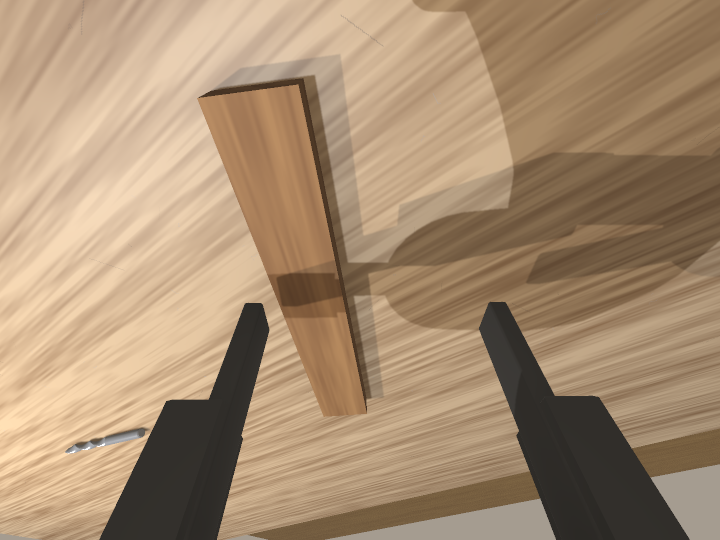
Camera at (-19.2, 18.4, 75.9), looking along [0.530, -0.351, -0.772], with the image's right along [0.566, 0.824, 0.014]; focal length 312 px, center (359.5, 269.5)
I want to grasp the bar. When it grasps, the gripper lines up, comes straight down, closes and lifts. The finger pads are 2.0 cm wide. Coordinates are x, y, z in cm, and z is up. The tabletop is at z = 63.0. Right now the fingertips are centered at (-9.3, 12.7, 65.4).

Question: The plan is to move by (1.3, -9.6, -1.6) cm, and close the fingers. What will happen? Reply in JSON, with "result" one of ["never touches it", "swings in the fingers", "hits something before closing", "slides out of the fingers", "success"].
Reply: {"result": "hits something before closing"}
